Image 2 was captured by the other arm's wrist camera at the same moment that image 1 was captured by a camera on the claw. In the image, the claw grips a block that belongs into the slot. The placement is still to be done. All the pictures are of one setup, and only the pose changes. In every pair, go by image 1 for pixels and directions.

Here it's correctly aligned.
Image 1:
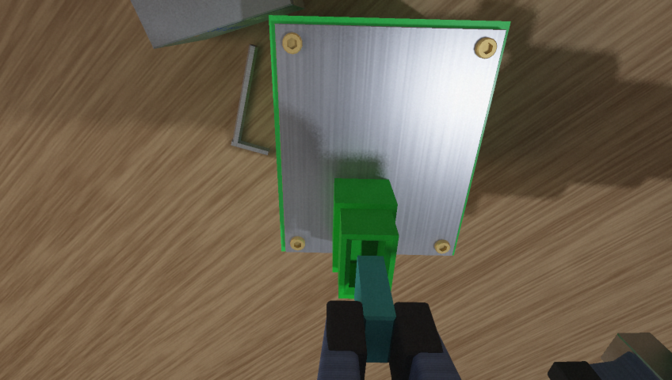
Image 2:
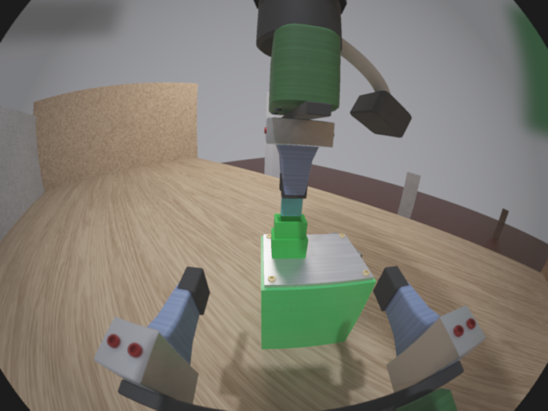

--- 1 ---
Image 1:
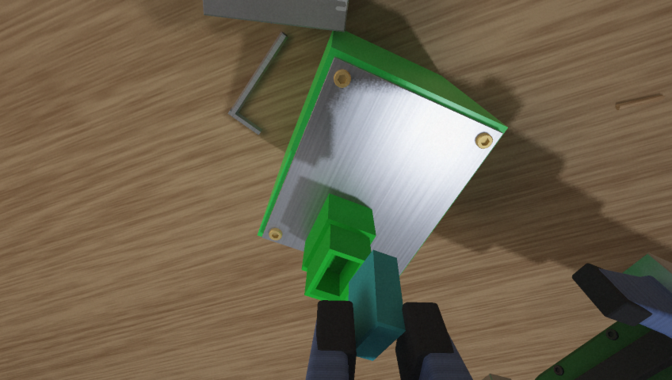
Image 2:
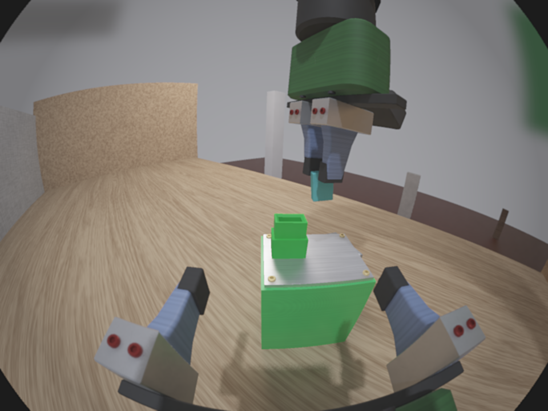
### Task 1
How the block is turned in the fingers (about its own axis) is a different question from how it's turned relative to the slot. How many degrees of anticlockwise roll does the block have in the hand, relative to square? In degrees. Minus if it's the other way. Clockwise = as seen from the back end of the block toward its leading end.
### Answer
-22
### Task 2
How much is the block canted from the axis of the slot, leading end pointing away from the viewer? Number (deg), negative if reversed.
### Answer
-6
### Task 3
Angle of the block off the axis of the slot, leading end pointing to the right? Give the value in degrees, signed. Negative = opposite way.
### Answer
3
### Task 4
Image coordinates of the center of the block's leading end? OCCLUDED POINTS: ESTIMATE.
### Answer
[371, 268]
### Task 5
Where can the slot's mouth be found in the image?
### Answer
[337, 279]
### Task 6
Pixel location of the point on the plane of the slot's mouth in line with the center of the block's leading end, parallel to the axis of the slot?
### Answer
[367, 233]
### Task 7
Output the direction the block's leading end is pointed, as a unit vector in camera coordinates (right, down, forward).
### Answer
[0.06, -0.59, 0.80]

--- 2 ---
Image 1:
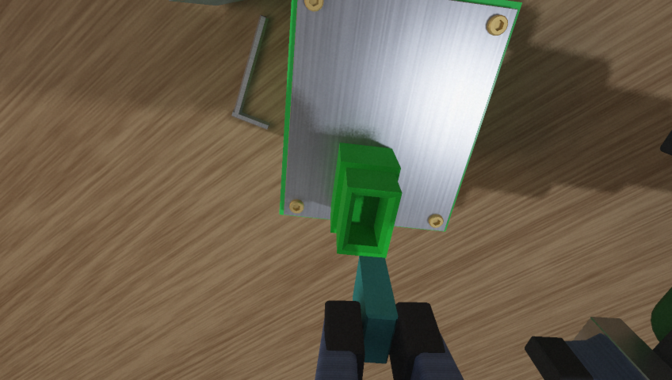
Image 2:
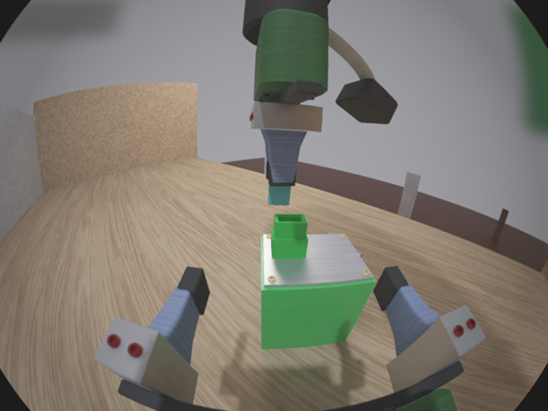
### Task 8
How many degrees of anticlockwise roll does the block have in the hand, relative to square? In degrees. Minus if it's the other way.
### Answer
-4
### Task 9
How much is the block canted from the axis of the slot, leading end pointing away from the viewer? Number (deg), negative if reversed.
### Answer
2
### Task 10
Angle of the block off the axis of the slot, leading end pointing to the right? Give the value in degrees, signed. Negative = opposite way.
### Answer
0
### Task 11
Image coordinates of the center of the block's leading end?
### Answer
[367, 277]
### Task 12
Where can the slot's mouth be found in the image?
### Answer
[367, 224]
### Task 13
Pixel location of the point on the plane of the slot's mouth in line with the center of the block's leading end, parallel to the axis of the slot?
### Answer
[364, 251]
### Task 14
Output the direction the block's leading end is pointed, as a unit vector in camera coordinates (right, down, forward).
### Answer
[0.01, -0.43, 0.90]

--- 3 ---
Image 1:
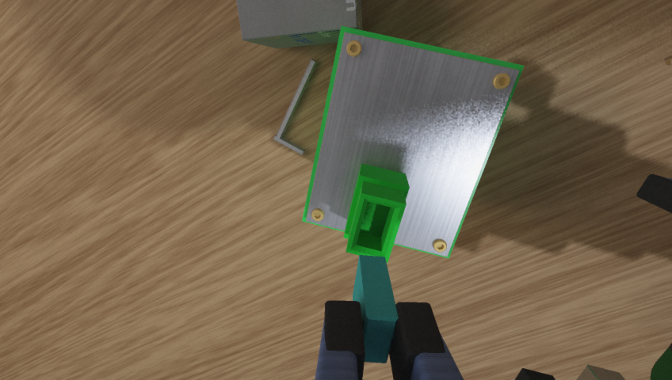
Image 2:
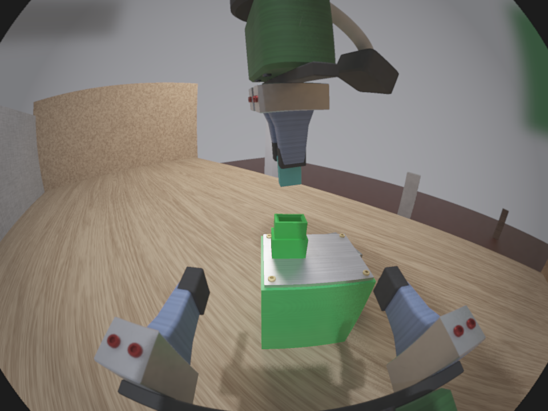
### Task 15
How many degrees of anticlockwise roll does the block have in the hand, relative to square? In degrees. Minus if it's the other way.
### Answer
-4
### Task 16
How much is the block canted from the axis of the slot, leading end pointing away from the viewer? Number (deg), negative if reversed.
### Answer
-8
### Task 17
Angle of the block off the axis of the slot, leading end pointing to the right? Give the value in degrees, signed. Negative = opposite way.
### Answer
-7
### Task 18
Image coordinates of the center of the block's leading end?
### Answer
[368, 275]
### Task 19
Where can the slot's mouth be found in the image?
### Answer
[374, 229]
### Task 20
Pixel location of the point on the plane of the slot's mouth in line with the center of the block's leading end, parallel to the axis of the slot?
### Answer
[370, 233]
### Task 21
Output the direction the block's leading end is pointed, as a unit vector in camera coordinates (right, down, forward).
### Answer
[0.01, -0.45, 0.89]

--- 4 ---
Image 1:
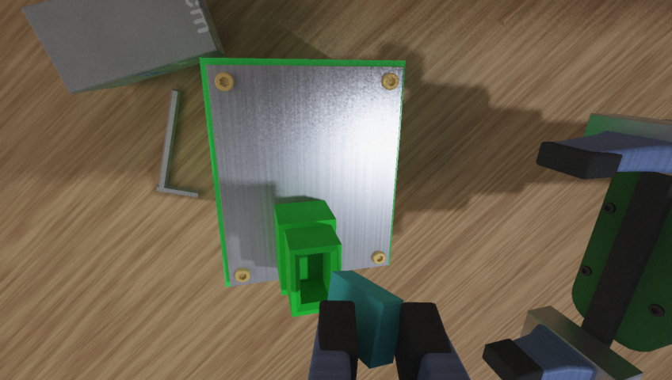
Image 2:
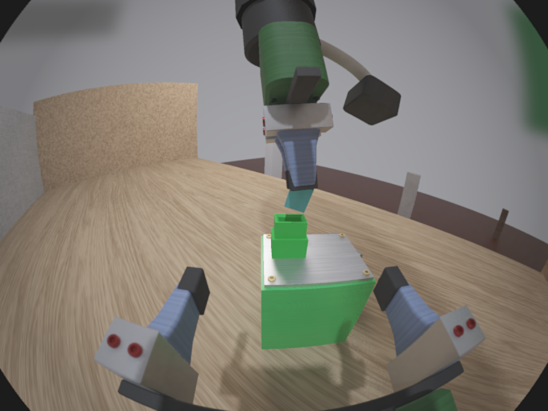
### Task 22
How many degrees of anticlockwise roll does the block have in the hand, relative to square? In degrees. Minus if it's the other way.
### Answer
-9
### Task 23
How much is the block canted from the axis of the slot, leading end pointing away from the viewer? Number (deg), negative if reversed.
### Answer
4
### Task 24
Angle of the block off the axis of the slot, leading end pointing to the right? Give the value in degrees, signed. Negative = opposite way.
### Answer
-20
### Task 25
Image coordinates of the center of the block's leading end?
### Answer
[337, 296]
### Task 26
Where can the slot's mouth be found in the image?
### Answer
[316, 281]
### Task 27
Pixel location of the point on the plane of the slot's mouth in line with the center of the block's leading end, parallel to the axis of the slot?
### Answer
[328, 275]
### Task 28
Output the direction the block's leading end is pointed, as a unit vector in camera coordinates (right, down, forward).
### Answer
[-0.53, -0.12, 0.84]
